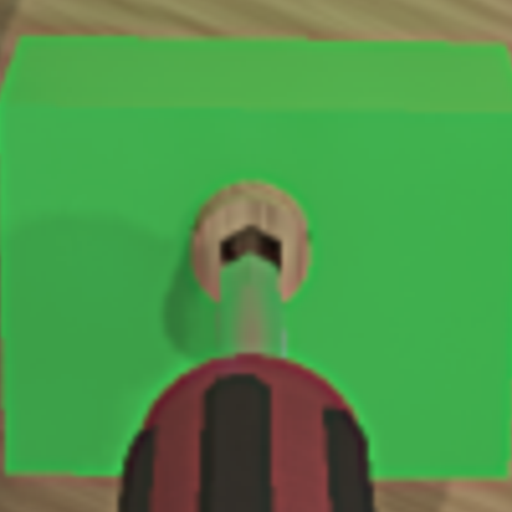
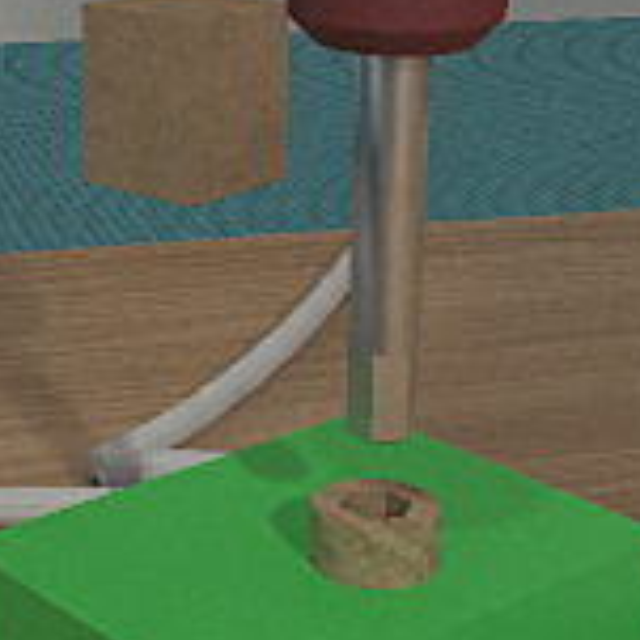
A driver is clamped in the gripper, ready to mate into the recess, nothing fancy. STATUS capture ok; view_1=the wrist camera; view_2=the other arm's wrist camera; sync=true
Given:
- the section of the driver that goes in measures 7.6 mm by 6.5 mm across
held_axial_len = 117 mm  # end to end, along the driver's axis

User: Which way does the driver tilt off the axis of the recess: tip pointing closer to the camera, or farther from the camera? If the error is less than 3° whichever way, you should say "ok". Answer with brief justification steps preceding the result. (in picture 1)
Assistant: Tip at [250, 282]
50 mm back along its center line: [250, 482]
If it were straight, that would be at [250, 482]
The difference has a component of 0.2 px closer to the camera
At about 9.57 px/mm, that's 0.2 / 9.57 = 0.0 mm
Its rear end leans asin(0.0 / 50) = 0° that way
Final answer: ok
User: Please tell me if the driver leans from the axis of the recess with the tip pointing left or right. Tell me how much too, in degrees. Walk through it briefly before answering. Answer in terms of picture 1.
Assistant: Tip at [250, 282]
50 mm back along its center line: [250, 482]
If it were straight, that would be at [250, 482]
The difference has a component of 0.5 px right
At about 10.76 px/mm, that's 0.5 / 10.76 = 0.0 mm
Its rear end leans asin(0.0 / 50) = 0° that way
Final answer: 0°
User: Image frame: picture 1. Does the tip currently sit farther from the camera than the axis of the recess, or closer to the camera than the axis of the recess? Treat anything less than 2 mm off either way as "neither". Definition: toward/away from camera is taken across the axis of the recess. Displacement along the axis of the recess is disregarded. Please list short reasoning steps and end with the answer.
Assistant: Picture 1: tip at [250, 282], recess at [250, 256]
Picture 2: tip at [380, 432], recess at [376, 504]
Let g be the gap along the axis, d the offset away from picture 1's camera, and s the offset to the right in picture 1
s ≈ 0.0 mm
In picture 1 it looks 2.9 mm out along the axis: 0.36 g + 0.93 d = 2.9
In picture 2 it looks 7.6 mm out along the axis: 0.91 g + 0.29 d - 0.3 s = 7.6
Solving: g = 8.4 mm, d = -0.1 mm
Final answer: neither
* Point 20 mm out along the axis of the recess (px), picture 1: [250, 323]
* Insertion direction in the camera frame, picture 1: [-0.07, -0.34, 0.94]
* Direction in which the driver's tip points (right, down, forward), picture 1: [-0.07, -0.34, 0.94]
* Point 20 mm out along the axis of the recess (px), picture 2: [382, 329]
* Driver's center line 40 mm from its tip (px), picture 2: [393, 62]
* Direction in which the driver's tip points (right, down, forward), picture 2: [0.00, 0.96, 0.29]
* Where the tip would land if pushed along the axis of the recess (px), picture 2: [377, 505]
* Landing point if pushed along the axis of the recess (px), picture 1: [250, 255]
